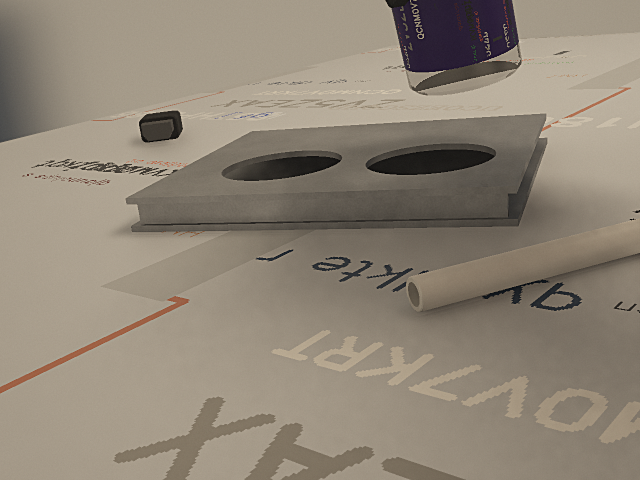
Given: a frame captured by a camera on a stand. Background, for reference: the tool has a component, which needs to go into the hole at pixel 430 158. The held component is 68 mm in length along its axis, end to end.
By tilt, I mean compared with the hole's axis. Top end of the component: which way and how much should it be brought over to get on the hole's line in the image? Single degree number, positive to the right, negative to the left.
7°

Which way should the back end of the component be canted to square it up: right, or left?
It should be canted right.

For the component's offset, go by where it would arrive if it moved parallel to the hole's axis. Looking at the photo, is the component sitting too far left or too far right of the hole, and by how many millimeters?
Too far right, 16.5 mm

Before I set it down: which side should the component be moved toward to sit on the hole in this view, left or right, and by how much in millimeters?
Left, 16.5 millimeters

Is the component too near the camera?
No

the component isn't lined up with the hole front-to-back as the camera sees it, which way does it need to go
forward, toward the camera

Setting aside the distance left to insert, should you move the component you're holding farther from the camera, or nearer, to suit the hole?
Nearer

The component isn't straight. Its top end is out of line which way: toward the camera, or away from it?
toward

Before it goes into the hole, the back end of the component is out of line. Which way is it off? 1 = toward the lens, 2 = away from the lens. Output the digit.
1

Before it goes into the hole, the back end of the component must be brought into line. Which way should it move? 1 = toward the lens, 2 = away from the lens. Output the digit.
2
